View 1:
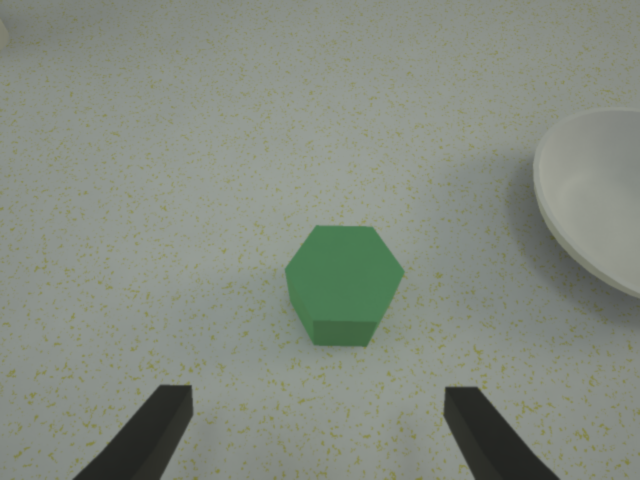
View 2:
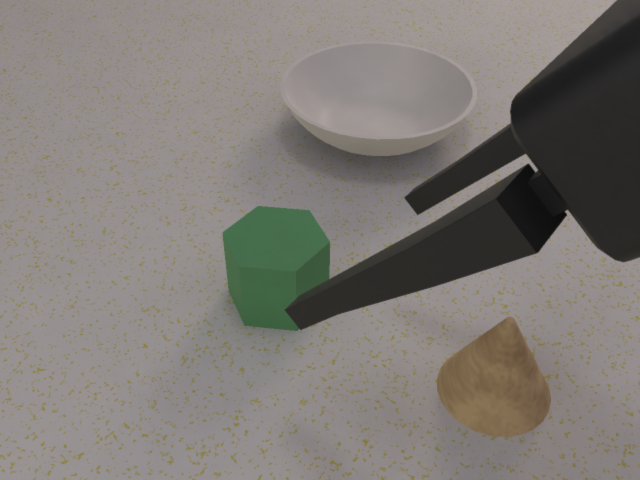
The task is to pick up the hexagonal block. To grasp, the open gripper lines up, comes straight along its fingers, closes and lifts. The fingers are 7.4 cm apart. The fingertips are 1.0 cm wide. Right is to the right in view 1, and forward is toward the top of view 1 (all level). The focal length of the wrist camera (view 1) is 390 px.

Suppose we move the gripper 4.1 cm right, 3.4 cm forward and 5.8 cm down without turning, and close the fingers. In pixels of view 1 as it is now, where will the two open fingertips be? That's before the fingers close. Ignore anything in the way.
(326, 338) and (484, 339)

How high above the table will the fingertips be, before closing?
0.8 cm

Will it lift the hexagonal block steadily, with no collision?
No
